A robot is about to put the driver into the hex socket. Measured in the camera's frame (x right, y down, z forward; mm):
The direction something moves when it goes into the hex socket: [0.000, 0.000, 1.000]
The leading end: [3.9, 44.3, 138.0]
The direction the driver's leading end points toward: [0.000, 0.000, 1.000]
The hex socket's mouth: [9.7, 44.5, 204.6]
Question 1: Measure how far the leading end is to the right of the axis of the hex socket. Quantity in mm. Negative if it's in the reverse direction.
-6
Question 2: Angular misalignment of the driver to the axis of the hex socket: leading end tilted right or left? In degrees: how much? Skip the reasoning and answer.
0°
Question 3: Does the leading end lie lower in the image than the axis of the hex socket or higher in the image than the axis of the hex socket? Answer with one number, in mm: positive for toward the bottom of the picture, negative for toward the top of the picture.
0
